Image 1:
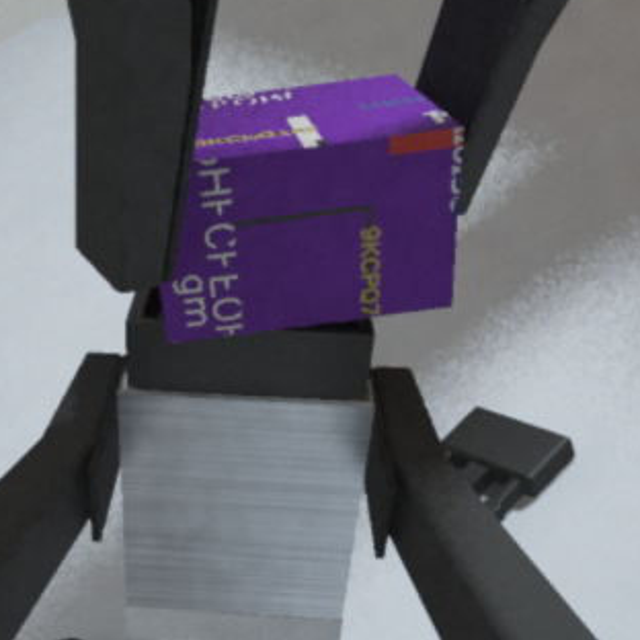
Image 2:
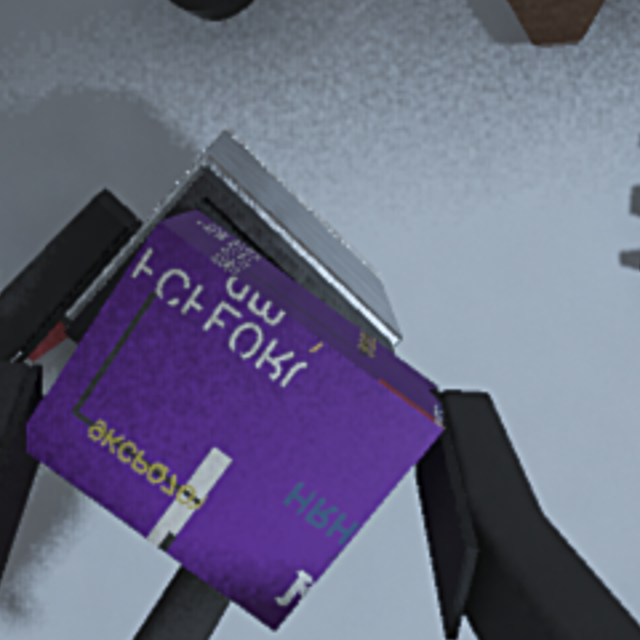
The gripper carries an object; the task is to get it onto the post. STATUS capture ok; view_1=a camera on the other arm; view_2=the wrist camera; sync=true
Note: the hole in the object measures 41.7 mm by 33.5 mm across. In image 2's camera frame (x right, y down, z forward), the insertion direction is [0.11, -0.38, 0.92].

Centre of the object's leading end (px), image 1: (291, 279)
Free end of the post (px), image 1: (251, 287)
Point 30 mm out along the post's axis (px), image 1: (261, 111)
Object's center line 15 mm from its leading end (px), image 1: (287, 193)
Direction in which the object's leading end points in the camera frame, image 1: [0.10, 0.82, 0.56]
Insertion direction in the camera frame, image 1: [-0.02, 0.83, 0.56]
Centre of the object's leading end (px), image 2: (247, 393)
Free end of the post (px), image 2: (228, 345)
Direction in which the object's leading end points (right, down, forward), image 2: [0.21, -0.30, 0.93]
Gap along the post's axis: 3.1 mm
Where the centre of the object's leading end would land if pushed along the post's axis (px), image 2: (248, 387)
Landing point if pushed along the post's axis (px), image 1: (290, 296)
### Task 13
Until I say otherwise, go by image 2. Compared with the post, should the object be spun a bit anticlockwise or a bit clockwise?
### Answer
clockwise
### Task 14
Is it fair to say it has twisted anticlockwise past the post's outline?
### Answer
Yes
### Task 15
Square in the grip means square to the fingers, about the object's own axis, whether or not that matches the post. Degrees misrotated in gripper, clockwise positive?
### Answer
+31°
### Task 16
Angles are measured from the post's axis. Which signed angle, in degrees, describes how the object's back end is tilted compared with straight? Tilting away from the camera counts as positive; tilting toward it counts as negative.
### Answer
-3°
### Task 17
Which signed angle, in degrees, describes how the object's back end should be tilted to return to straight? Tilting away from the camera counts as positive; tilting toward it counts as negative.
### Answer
+3°
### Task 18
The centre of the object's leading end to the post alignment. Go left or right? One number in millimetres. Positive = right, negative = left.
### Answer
-4.1
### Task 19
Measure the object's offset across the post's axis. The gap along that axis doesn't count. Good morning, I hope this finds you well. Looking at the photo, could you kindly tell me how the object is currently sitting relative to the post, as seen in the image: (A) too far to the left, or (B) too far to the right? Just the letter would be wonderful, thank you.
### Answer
B
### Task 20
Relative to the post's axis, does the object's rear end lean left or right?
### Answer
Left
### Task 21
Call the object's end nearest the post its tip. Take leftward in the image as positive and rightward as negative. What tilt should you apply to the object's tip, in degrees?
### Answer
6°
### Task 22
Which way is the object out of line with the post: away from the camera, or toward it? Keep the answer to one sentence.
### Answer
It is out of line away from the camera.
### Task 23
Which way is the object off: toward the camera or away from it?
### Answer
Away from the camera, 6.2 mm.
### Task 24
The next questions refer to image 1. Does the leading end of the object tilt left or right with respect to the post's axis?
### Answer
Right
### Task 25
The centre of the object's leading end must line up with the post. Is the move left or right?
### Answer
Left
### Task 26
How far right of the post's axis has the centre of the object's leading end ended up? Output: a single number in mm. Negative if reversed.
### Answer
6.9
